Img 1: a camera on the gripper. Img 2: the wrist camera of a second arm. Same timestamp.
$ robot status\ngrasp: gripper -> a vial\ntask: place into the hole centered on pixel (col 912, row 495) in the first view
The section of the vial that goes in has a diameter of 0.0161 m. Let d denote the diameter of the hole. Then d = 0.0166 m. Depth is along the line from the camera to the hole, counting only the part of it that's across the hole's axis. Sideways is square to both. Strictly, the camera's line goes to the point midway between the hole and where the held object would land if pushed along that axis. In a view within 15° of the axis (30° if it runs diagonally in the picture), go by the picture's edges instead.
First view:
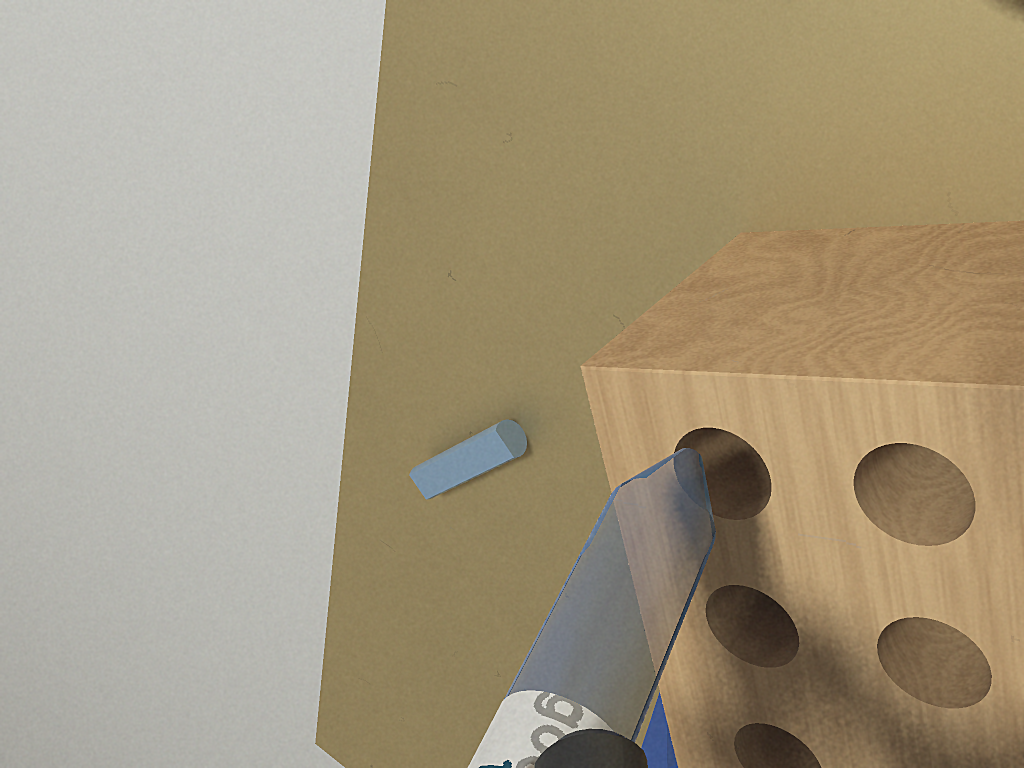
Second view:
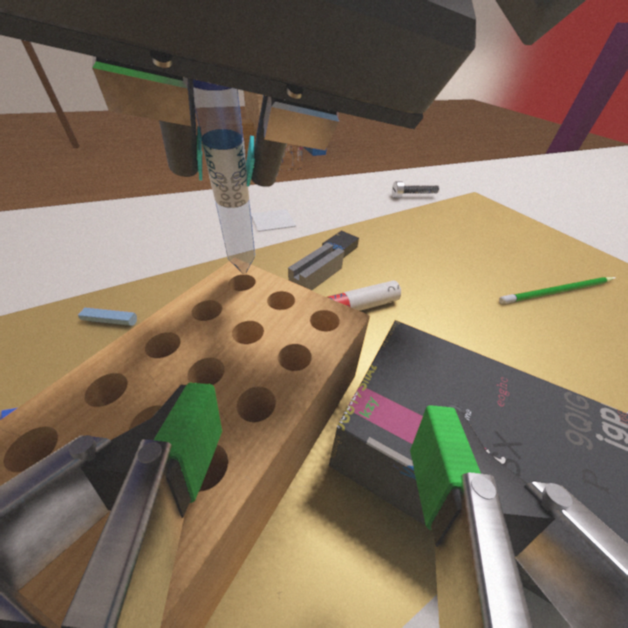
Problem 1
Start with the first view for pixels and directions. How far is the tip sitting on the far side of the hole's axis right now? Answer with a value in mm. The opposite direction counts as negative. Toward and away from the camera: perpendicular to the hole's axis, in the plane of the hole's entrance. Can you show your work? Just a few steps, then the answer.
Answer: The first view: tip at (689, 458), hole at (912, 495)
The second view: tip at (244, 271), hole at (281, 300)
Let g be the gap along the axis, d the offset away from the first view's camera, and s the offset to the right in the first view
s ≈ -28.1 mm
In the first view it looks 11.6 mm out along the axis: 0.6 g + 0.79 d + 0.12 s = 11.6
In the second view it looks 19.0 mm out along the axis: 0.74 g - 0.17 d - 0.65 s = 19.0
Solving: g = 4.6 mm, d = 15.5 mm
Final answer: +15.5

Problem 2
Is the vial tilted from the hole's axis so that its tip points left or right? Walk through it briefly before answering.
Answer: Tip at (689, 458)
30 mm back along its center line: (625, 599)
If it were straight, that would be at (587, 569)
The difference has a component of 47.2 px right
At about 7.61 px/mm, that's 47.2 / 7.61 = 6.2 mm
Its back end leans asin(6.2 / 30) = 12° that way, so its tip points left
Final answer: left

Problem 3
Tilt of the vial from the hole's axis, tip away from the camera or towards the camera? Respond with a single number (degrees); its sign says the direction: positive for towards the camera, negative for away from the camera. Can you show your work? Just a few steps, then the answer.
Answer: If it were straight, the vial would be seen about 42° from end-on
It's seen about 43° from end-on
Its back end leans 43 - 42 = 1° away from the camera, so its tip points towards the camera
Final answer: +1
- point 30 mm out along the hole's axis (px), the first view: (834, 625)
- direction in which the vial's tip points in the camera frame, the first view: [0.40, -0.57, 0.71]
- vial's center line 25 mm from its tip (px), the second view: (239, 241)
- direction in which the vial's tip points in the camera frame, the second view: [-0.09, 0.55, 0.83]
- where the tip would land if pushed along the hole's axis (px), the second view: (244, 276)
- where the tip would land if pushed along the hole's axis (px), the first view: (702, 444)

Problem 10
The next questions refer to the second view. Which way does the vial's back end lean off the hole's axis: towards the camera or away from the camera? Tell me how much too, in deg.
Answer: 12 degrees towards

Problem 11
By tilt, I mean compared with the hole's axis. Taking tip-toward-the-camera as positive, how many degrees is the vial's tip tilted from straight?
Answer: -12 degrees
